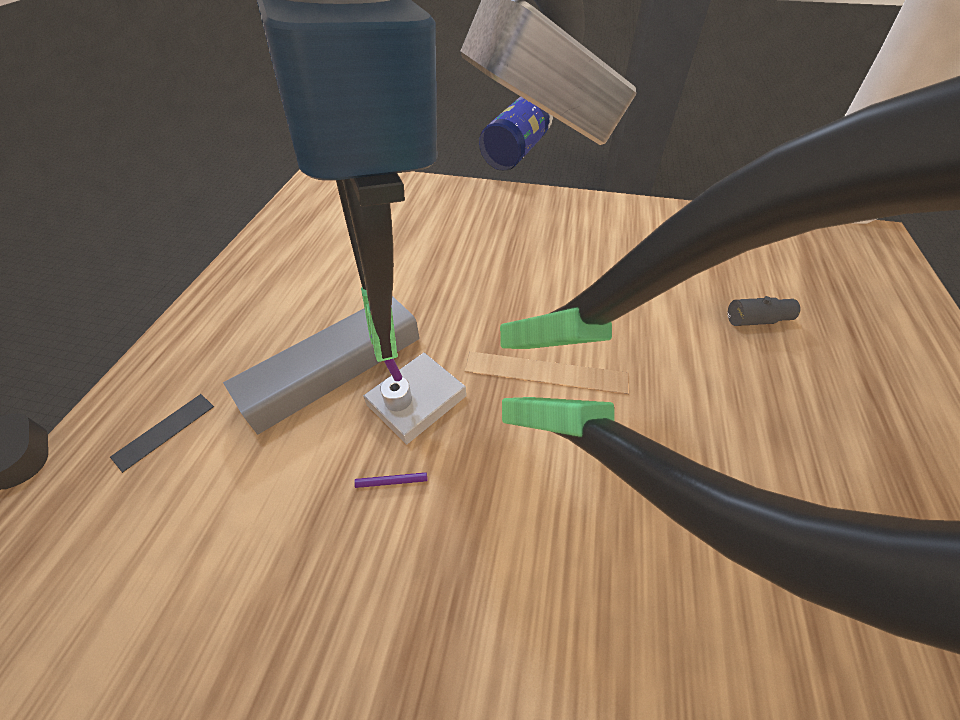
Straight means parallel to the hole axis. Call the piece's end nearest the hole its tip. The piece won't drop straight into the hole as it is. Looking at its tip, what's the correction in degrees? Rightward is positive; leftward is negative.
-8°
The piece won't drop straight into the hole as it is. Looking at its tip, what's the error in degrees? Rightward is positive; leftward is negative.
+8°
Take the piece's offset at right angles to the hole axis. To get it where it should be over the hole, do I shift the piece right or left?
left
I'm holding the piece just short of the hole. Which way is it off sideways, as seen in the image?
Right.
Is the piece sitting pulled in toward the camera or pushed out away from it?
Pulled in toward the camera, 5.7 mm.
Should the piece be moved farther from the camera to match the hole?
Yes
